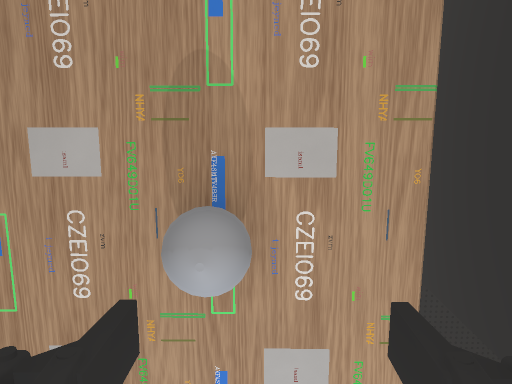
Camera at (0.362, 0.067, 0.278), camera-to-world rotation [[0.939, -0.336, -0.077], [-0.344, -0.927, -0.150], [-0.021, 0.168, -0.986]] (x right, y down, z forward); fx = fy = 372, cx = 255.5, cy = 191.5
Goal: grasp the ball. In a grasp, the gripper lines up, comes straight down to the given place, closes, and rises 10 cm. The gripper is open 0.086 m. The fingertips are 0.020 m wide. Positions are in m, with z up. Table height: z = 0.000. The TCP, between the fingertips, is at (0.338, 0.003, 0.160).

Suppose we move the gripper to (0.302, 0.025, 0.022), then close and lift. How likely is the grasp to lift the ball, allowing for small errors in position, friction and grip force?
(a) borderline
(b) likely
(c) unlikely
a
